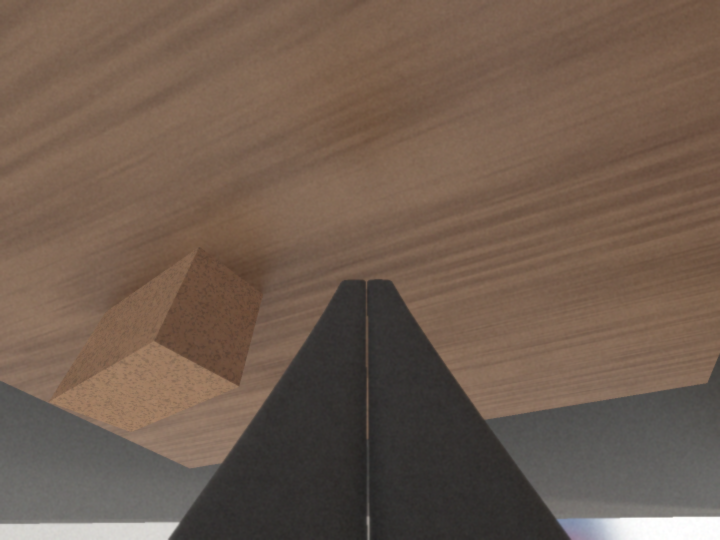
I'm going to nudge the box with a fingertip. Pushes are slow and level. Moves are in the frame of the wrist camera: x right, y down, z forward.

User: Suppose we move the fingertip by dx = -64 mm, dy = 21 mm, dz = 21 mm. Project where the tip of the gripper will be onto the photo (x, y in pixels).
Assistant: (157, 351)

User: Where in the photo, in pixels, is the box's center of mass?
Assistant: (163, 344)

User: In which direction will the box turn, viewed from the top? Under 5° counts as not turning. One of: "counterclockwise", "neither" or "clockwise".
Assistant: counterclockwise

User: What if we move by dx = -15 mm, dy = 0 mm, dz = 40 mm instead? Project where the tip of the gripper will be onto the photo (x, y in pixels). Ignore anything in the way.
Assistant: (321, 282)

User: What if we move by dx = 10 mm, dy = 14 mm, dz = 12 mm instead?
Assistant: (401, 335)

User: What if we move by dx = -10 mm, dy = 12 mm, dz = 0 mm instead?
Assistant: (325, 334)

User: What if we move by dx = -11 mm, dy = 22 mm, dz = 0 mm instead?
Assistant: (321, 374)

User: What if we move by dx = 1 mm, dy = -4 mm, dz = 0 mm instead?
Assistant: (368, 273)

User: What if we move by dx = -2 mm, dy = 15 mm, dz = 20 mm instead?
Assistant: (357, 332)

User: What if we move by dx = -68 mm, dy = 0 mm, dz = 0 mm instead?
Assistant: (97, 288)
